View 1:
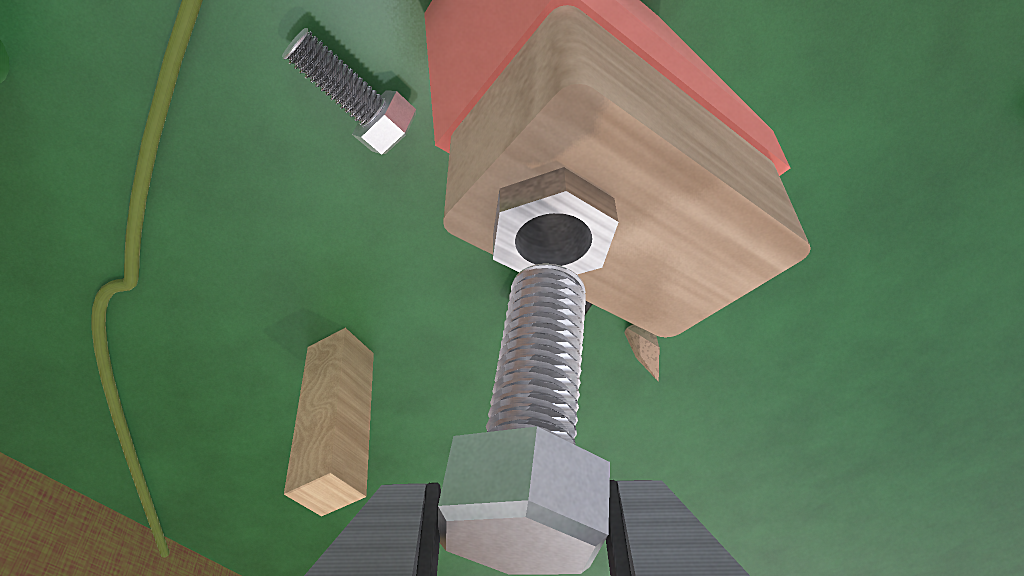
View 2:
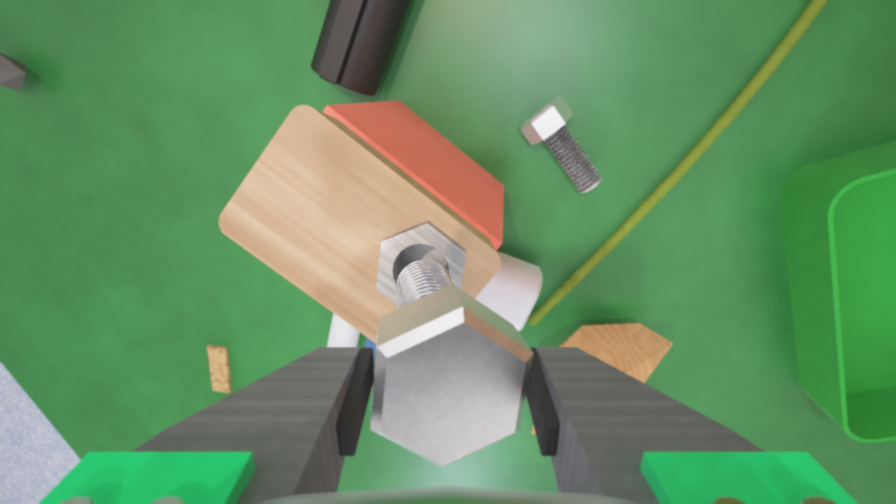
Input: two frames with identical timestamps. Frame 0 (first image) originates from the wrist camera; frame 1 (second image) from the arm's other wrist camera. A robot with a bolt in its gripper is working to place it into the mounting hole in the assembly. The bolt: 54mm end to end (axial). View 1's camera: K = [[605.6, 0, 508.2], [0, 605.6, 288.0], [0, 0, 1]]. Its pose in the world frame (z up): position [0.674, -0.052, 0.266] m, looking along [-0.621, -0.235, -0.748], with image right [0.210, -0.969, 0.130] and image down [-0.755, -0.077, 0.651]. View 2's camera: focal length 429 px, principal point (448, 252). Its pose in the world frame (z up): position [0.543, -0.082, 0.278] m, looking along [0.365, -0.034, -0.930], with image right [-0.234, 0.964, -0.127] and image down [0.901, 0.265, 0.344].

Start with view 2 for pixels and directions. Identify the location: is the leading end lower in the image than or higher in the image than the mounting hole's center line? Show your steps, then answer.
Leading end at (423, 286), mounting hole at (420, 271)
Gap along the axis ≈ 14.3 mm
Pushed straight in, it lands at (426, 273)
Its miss has a component of 2.4 px down in the image
Scale that way ≈ 3.14 px/mm
Offset = 2.4 / 3.14 = 0.8 mm
So: lower
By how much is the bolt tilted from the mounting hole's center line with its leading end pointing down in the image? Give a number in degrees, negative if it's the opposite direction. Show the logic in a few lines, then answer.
Leading end at (423, 286)
50 mm back along its center line: (450, 382)
If it were straight, that would be at (407, 368)
The difference has a component of 16.1 px down in the image
At about 5.64 px/mm, that's 16.1 / 5.64 = 2.9 mm
Its back end leans asin(2.9 / 50) = 3° that way, so its leading end points up in the image
So: -3
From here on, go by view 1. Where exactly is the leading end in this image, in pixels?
(549, 287)
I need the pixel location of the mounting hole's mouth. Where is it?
(553, 241)
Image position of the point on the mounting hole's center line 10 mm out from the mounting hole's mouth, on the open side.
(556, 274)
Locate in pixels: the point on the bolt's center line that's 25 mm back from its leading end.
(536, 387)
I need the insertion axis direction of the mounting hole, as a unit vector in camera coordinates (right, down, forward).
[-0.01, -0.77, 0.63]
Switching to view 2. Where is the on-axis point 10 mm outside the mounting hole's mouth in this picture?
(418, 279)
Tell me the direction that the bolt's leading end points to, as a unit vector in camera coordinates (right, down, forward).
[-0.14, -0.24, 0.96]
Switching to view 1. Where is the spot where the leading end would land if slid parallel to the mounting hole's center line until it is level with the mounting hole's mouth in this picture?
(545, 239)
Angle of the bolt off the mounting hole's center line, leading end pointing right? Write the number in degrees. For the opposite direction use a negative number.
8
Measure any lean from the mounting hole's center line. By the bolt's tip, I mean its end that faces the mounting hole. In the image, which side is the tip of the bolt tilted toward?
Right
